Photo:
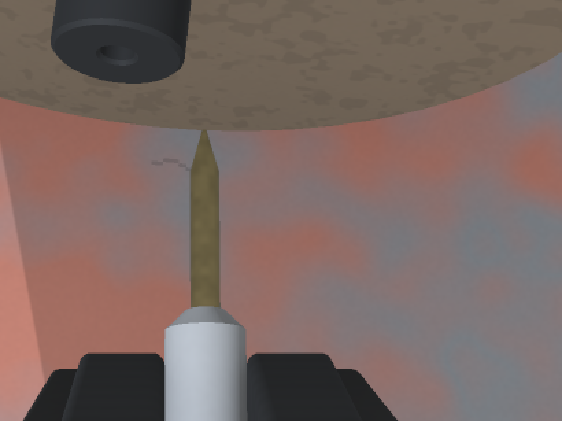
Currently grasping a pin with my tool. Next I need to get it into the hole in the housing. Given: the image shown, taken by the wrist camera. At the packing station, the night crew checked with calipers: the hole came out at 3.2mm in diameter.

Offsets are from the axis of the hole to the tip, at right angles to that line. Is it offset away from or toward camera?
Toward
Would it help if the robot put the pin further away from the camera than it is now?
Yes
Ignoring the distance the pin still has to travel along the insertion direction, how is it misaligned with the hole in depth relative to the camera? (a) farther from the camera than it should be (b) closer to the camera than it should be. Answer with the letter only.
b
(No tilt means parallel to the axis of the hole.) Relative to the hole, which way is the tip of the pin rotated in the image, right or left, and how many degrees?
Left, 6 degrees
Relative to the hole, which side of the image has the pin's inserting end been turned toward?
Left
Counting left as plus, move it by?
8.4 mm
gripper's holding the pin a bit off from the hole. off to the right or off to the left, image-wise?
to the right
